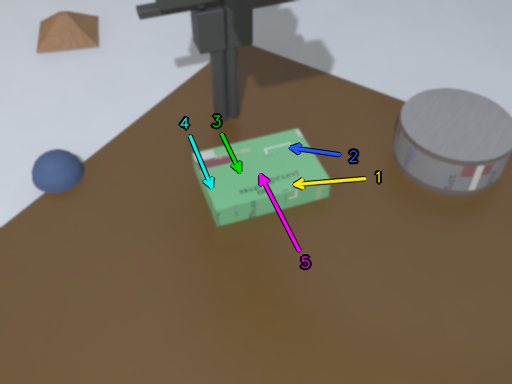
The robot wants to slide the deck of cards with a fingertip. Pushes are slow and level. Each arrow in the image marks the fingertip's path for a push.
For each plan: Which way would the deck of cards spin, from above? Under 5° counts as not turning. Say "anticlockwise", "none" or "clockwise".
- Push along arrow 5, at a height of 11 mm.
none
